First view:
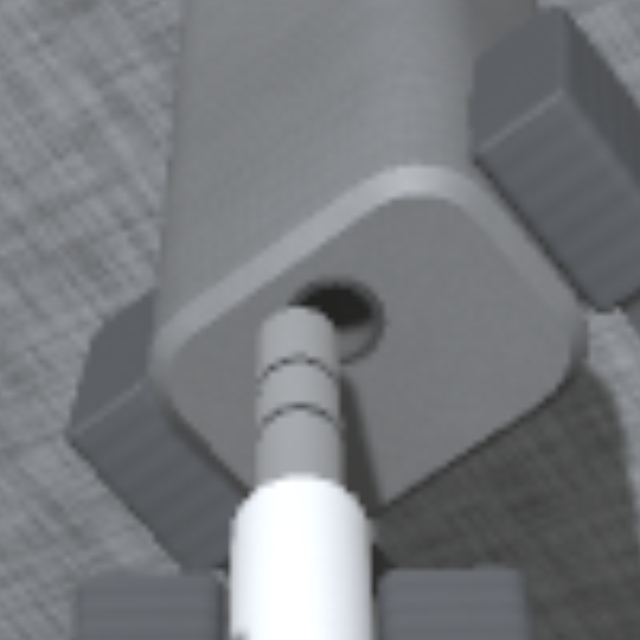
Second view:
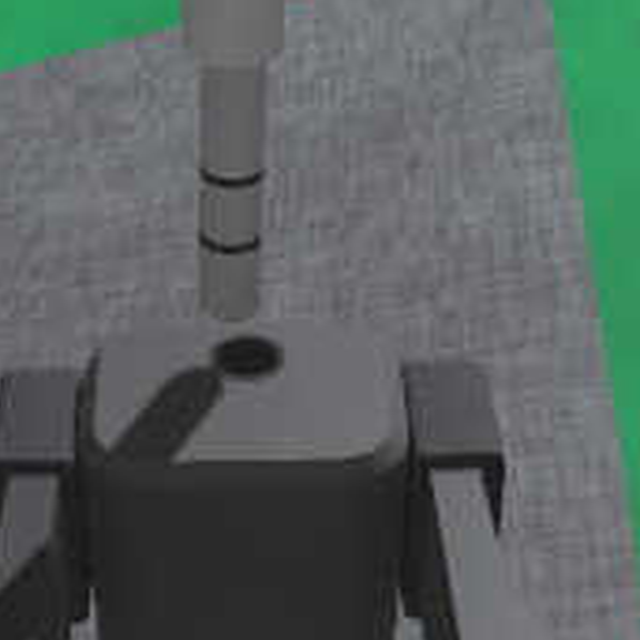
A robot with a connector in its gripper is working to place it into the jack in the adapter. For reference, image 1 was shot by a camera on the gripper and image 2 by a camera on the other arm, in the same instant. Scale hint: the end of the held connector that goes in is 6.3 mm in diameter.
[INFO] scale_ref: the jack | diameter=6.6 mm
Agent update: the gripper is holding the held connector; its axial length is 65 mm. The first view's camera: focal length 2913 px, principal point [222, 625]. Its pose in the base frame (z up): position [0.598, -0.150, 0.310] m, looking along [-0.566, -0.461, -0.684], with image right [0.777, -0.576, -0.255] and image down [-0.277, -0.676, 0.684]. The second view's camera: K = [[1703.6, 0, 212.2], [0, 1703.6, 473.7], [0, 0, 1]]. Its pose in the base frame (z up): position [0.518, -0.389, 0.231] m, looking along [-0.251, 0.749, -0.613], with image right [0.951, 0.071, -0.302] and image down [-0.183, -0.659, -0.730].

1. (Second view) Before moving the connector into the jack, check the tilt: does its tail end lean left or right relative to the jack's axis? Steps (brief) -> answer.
Tip at [229, 310]
30 mm back along its center line: [233, 44]
If it were straight, that would be at [223, 46]
The difference has a component of 10.2 px right
At about 10.77 px/mm, that's 10.2 / 10.77 = 0.9 mm
Its tail end leans asin(0.9 / 30) = 2° that way, so its tip points left
=> Right

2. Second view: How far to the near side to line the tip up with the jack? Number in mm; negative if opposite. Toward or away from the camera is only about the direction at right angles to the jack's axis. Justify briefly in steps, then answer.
The second view: tip at [229, 310], jack at [246, 357]
The first view: tip at [297, 337], jack at [334, 321]
Let g be the gap along the axis, d the offset away from the second view's camera, and s the offset to the right in the second view
s ≈ -1.7 mm
In the second view it looks 4.9 mm out along the axis: 0.8 g + 0.61 d = 4.9
In the first view it looks 1.2 mm out along the axis: 0.49 g - 0.69 d - 0.53 s = 1.2
Solving: g = 4.2 mm, d = 2.5 mm
=> 2.5
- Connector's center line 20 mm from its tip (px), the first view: [299, 464]
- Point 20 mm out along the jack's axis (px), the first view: [335, 452]
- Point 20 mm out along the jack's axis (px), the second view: [244, 193]
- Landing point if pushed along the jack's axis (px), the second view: [230, 343]
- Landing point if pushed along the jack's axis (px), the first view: [298, 311]

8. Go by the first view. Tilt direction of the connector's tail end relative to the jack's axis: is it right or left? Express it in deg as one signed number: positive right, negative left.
1

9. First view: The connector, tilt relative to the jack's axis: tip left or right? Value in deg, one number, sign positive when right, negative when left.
-1

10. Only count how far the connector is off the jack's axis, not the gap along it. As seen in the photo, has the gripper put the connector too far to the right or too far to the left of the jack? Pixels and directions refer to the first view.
It has put it too far to the left.

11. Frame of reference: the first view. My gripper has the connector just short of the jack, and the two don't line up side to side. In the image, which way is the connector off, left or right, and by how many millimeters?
Left, 3.0 mm
